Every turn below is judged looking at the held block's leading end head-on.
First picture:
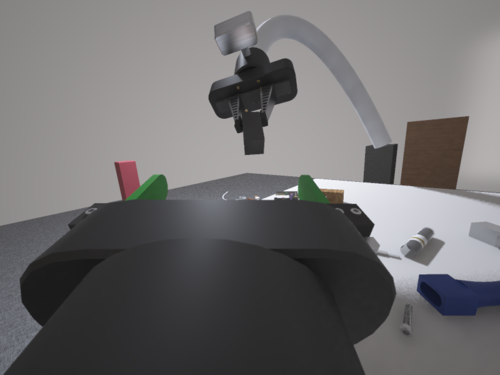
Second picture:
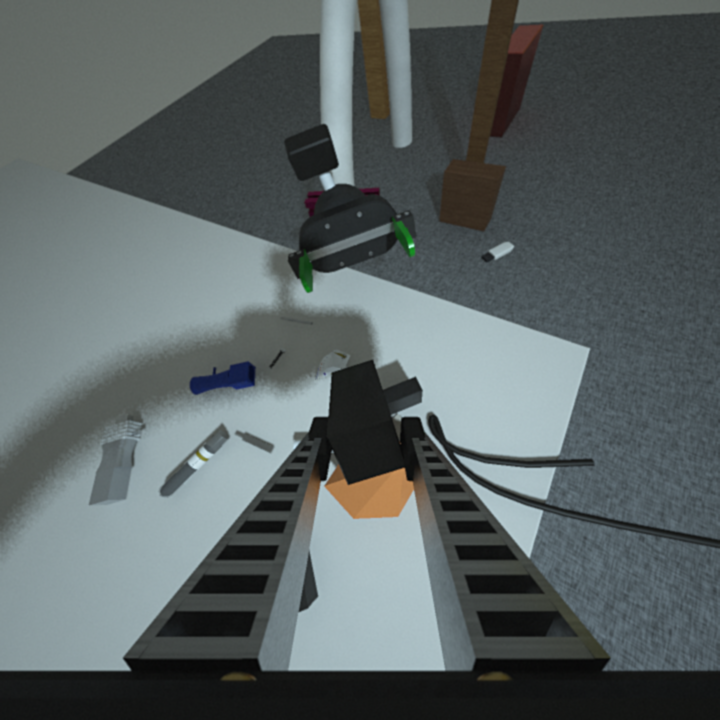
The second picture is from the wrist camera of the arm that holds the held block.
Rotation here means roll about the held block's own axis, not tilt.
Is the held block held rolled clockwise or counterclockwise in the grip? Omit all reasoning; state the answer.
clockwise

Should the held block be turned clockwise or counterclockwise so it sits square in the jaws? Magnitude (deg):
counterclockwise, 17 deg
